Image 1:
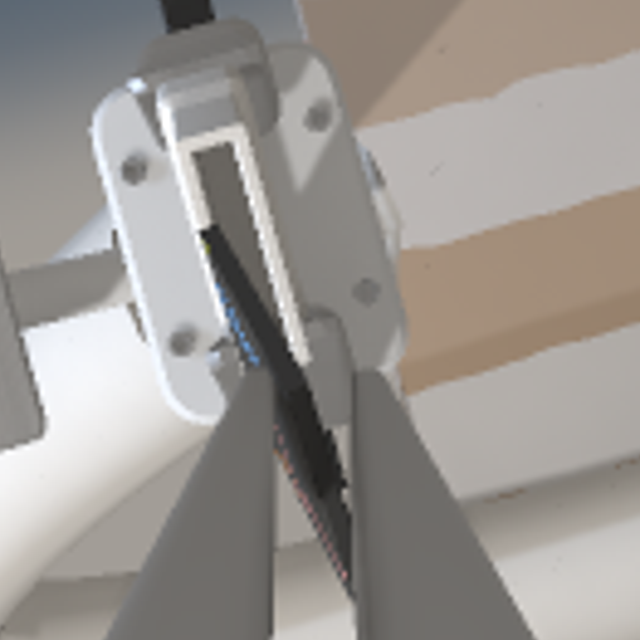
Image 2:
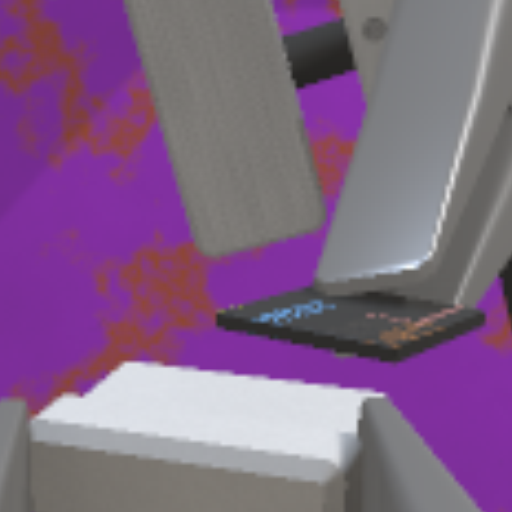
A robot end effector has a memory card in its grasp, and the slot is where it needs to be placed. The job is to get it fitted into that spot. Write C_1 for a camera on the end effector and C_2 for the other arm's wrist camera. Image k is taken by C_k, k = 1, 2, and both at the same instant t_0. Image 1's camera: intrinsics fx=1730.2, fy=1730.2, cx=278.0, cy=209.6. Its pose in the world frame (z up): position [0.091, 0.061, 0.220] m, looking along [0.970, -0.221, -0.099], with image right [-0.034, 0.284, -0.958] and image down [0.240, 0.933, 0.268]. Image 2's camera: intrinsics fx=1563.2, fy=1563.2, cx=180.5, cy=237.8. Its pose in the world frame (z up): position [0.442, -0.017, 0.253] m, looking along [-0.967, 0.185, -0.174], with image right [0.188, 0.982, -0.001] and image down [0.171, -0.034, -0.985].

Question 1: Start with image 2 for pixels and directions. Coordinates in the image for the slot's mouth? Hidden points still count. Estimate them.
(250, 410)
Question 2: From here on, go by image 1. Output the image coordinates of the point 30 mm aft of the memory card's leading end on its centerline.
(324, 484)
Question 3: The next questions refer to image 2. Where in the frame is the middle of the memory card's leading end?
(302, 337)
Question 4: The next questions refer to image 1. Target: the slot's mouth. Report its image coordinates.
(244, 254)
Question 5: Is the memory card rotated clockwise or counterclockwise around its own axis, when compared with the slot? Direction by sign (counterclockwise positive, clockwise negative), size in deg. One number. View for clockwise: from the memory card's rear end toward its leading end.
2
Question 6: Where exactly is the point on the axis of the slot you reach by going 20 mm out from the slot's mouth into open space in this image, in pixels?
(259, 318)
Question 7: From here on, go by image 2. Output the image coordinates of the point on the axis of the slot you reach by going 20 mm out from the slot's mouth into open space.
(301, 353)
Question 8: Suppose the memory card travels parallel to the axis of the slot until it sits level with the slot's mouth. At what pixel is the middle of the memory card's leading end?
(251, 392)
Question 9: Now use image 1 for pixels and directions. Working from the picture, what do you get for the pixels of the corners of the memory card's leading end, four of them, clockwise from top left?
(197, 230), (217, 222), (278, 413), (259, 420)
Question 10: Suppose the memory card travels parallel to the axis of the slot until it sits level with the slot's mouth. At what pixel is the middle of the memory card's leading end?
(226, 260)
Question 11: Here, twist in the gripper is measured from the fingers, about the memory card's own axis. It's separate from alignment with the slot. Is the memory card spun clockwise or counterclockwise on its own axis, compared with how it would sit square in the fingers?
Counterclockwise
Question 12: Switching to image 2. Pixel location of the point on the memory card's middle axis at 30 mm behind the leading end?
(396, 305)
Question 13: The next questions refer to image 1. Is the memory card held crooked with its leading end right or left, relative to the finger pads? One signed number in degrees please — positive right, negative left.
-16
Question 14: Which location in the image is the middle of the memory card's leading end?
(239, 324)
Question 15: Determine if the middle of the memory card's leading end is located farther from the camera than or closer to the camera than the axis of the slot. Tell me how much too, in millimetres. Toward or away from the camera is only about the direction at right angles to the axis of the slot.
Farther, 0.3 mm
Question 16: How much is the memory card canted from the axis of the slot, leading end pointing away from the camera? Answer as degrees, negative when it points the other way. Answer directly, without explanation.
-9
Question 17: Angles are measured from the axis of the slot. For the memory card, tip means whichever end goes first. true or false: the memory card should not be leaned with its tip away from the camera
false
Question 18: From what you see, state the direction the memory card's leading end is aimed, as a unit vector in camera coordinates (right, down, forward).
[-0.27, -0.41, 0.87]
